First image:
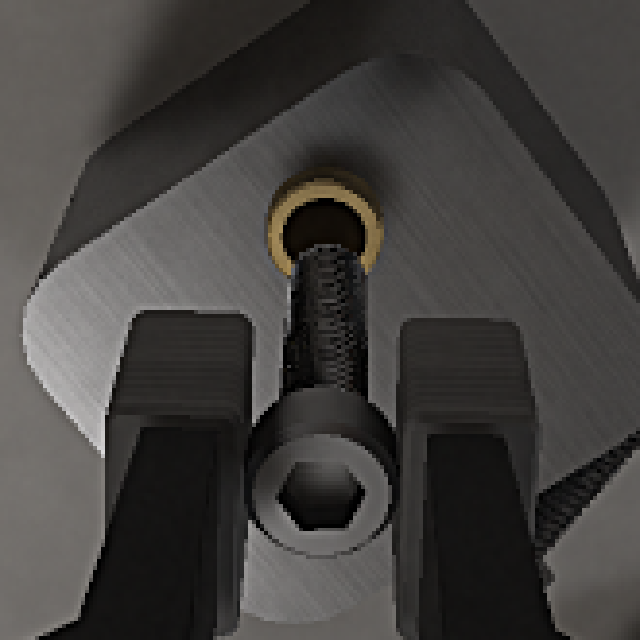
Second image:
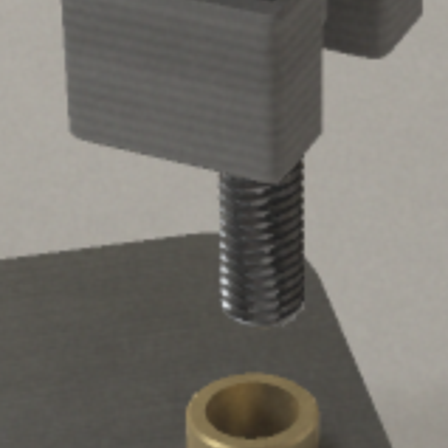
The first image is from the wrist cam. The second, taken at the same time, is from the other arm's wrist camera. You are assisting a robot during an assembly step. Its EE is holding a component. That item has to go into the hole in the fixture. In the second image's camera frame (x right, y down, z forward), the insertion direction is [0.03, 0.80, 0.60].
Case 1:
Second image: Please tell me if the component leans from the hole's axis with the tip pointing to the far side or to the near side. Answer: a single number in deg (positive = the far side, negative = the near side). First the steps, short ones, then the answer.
Tip at (263, 305)
10 mm back along its center line: (261, 216)
If it were straight, that would be at (261, 216)
The difference has a component of 0.0 px to the far side
At about 5.89 px/mm, that's 0.0 / 5.89 = 0.0 mm
Its rear end leans asin(0.0 / 10) = 0° that way
Final answer: 0
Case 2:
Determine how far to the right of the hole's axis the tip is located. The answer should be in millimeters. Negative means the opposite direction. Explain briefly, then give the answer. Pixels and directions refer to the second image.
Tip at (263, 305), hole at (252, 410)
Gap along the axis ≈ 13.1 mm
Pushed straight in, it lands at (264, 417)
Its miss has a component of 12.3 px right
Scale that way ≈ 10.3 px/mm
Offset = 12.3 / 10.3 = 1.2 mm
Final answer: 1.2
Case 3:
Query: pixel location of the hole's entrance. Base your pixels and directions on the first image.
(324, 237)
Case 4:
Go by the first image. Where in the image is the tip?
(327, 279)
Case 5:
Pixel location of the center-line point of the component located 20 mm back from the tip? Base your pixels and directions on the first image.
(324, 381)
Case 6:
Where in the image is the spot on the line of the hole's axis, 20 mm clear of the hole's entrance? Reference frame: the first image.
(321, 326)
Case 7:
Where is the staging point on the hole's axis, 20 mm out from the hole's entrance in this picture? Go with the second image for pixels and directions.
(249, 237)
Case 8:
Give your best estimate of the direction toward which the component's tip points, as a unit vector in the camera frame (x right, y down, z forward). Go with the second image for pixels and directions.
[0.03, 0.80, 0.60]
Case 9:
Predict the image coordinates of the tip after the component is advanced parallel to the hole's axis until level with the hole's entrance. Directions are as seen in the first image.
(329, 224)
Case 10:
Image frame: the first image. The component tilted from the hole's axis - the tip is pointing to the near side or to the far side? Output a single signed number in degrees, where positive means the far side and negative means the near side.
0
